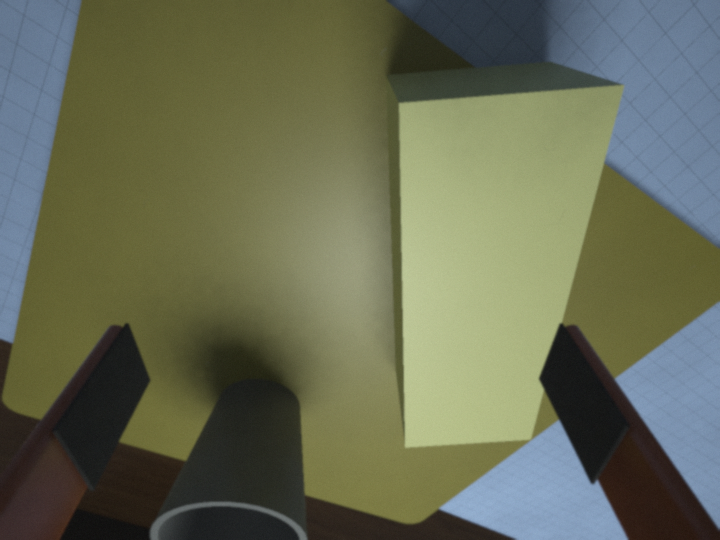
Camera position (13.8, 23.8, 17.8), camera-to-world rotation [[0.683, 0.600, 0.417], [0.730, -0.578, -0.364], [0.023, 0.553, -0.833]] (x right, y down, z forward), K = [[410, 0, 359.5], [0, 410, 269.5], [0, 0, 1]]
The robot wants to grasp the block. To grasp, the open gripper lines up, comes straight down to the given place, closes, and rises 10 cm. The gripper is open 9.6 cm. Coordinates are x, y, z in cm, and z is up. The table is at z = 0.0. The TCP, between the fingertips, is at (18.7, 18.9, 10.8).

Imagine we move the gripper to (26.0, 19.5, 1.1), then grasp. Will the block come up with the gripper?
Yes

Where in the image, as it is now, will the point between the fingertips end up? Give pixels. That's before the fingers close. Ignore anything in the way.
(457, 281)
